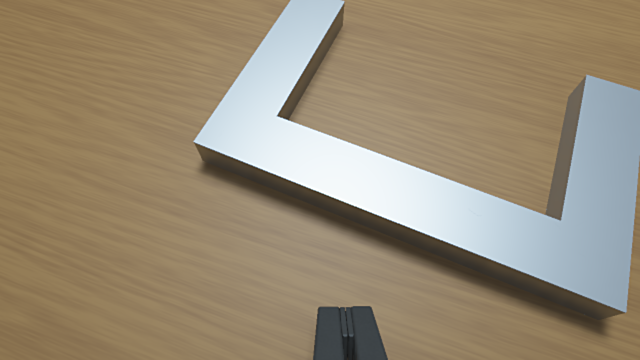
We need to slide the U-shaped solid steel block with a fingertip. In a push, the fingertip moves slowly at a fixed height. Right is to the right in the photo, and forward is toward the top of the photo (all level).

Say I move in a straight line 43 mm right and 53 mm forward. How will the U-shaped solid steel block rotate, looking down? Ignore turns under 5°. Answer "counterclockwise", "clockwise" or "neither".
counterclockwise

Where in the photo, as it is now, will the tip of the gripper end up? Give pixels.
(448, 182)

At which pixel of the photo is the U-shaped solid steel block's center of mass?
(414, 151)

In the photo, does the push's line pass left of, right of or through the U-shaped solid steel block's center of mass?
Right of it

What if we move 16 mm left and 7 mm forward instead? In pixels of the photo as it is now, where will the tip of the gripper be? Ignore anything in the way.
(297, 299)

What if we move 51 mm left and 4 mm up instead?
(193, 317)

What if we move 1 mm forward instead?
(344, 315)

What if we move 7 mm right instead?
(363, 319)

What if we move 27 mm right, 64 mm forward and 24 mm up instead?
(417, 125)
